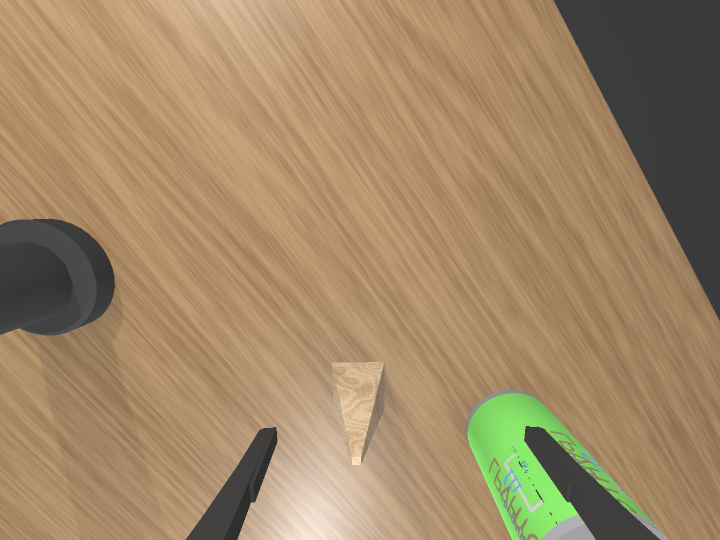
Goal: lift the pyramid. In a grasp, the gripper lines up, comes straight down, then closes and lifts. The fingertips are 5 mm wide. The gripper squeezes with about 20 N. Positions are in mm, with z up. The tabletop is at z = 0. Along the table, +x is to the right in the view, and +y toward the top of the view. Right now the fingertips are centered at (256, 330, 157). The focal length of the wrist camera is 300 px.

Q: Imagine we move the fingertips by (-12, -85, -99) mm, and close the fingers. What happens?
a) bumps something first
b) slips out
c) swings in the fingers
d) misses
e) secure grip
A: e

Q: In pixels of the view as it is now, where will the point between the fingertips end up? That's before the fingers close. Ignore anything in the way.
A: (361, 435)
